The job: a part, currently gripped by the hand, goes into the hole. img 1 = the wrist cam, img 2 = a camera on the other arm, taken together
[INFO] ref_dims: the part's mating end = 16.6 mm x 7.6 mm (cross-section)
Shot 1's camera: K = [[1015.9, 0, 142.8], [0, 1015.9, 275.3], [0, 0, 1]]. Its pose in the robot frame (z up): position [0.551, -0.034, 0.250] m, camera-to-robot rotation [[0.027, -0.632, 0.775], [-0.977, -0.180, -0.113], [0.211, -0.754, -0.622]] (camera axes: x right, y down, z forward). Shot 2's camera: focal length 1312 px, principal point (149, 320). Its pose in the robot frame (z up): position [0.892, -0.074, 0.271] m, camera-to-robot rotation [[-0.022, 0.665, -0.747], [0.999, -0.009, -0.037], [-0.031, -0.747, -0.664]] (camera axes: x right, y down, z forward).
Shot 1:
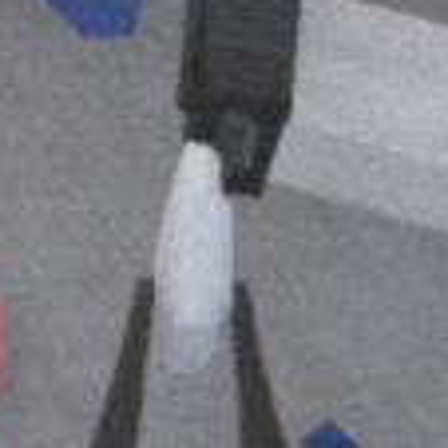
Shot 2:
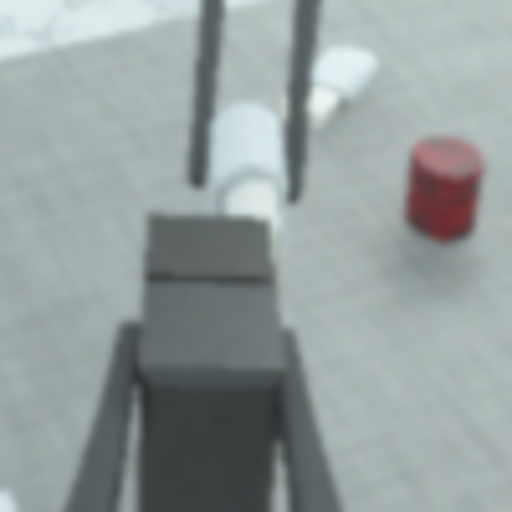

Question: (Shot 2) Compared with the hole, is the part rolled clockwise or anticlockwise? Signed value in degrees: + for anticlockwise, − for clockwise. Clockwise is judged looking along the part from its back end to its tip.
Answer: -2
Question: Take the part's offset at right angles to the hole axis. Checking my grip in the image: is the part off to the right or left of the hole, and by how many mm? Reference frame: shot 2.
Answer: Right, 7.9 mm
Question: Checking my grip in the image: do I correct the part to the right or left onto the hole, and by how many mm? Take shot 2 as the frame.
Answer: Left, 7.9 mm
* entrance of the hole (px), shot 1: (234, 146)
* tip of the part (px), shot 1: (194, 174)
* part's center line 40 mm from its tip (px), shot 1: (190, 319)
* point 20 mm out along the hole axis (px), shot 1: (234, 209)
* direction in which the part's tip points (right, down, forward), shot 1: [0.06, -0.73, 0.68]
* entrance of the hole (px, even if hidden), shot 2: (204, 292)
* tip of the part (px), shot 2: (254, 273)
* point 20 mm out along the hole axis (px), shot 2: (203, 228)
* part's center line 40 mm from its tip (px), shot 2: (245, 160)
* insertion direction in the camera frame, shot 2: [-0.03, 0.56, -0.83]
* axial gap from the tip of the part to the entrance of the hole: 9.1 mm
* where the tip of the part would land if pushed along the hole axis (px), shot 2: (256, 304)
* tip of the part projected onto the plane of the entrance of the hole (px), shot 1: (195, 146)
